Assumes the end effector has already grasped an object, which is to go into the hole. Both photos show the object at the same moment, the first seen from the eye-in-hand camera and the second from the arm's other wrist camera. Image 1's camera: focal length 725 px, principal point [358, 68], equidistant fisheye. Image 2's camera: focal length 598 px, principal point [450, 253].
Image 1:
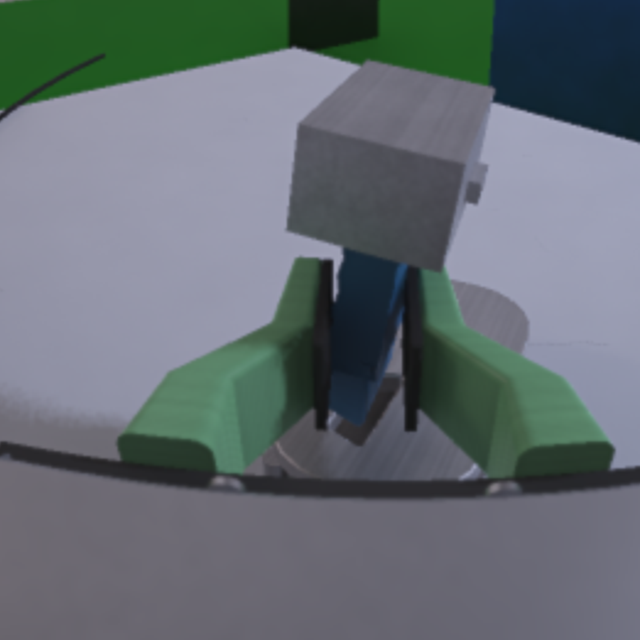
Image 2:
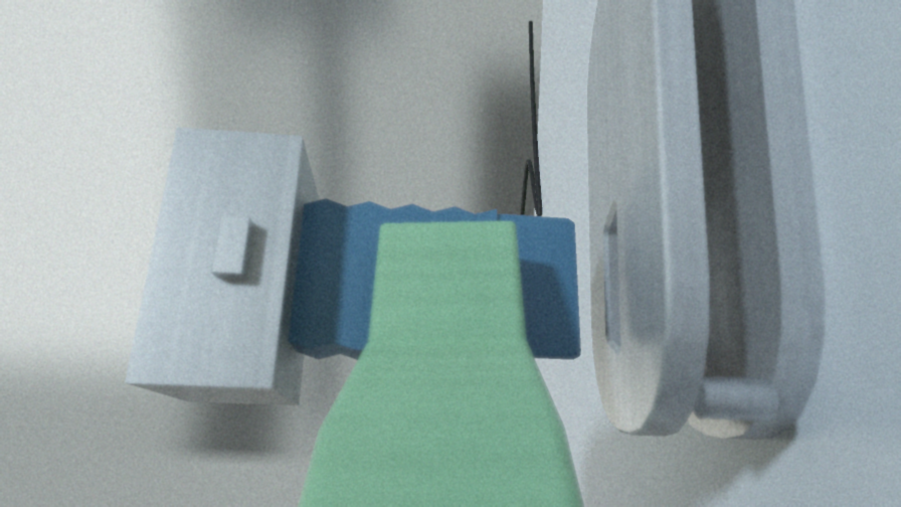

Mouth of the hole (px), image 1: [365, 403]
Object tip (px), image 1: [357, 386]
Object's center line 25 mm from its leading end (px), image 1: [376, 288]
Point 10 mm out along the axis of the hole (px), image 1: [366, 367]
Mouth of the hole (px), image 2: [611, 278]
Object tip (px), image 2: [570, 292]
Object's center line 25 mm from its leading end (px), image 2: [418, 284]
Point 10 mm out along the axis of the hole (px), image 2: [549, 277]
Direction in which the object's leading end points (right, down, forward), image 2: [1.00, 0.06, 0.08]
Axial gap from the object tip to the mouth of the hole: 6 mm
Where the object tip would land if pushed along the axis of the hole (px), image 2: [610, 293]
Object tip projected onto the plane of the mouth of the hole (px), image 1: [357, 408]
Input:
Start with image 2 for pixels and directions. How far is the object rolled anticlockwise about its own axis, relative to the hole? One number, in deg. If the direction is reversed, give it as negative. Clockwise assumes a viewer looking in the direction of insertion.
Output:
7
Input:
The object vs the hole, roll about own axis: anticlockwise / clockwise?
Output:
Anticlockwise
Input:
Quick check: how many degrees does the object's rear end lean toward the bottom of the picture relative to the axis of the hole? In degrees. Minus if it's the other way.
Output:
-1
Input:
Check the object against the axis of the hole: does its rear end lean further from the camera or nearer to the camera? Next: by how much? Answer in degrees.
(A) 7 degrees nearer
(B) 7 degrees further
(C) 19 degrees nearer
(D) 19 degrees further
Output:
A
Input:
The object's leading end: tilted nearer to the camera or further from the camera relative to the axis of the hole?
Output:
Further
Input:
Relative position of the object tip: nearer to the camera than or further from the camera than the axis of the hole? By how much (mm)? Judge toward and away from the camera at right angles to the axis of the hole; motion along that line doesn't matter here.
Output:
0 mm
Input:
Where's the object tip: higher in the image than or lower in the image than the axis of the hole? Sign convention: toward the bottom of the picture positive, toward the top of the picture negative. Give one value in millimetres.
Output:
2
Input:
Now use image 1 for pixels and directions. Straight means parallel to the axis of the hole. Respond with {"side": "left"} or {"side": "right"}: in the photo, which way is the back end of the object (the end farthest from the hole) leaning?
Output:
{"side": "right"}
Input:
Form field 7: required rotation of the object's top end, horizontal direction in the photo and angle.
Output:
Left, 6°
